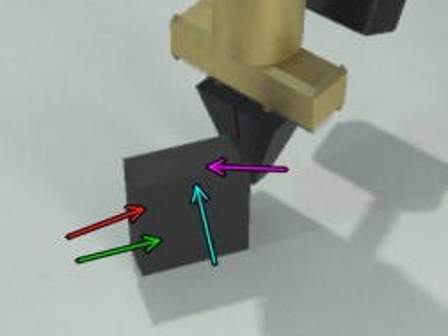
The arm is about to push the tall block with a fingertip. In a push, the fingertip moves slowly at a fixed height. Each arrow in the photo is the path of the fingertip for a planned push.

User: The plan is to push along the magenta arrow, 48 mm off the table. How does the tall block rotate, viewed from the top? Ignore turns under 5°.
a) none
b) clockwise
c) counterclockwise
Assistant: c
